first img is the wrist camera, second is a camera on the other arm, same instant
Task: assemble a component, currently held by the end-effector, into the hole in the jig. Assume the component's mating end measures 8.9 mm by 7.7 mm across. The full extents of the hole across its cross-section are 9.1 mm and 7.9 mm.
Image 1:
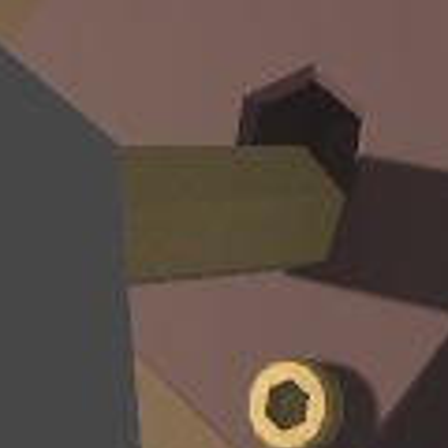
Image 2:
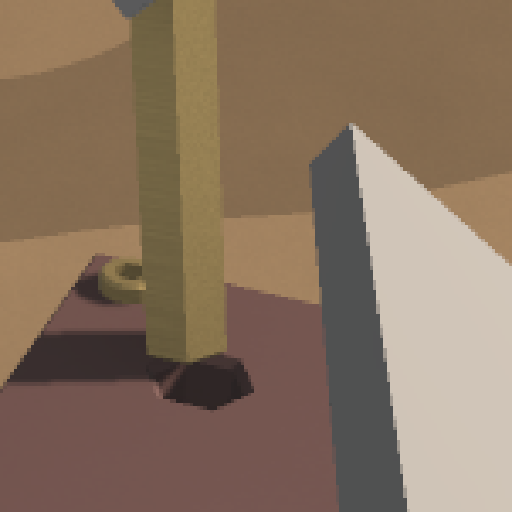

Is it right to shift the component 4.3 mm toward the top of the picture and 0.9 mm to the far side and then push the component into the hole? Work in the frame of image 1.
Not yet. Tilt the component's tail end 7.1° toward the top of the picture and 6.5° to the far side, pivoting on its tip. Roll it 11.4° counterclockwise, as seen from its tail end. Then make that move, and slide it straight in.
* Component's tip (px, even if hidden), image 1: [287, 208]
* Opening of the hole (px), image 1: [298, 145]
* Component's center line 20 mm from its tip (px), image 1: [148, 215]
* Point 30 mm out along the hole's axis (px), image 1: [49, 68]
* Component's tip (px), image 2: [186, 346]
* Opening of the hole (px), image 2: [199, 378]
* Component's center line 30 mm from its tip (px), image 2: [173, 50]
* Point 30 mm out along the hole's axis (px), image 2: [230, 94]
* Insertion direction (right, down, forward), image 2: [-0.10, 0.85, 0.52]
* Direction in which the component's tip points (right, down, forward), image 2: [0.03, 0.90, 0.43]
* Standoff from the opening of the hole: 0.8 mm
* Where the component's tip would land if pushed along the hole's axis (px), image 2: [185, 353]
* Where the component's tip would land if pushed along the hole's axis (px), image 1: [292, 210]
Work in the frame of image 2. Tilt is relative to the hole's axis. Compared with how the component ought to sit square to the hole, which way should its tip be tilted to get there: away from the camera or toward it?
Away from the camera
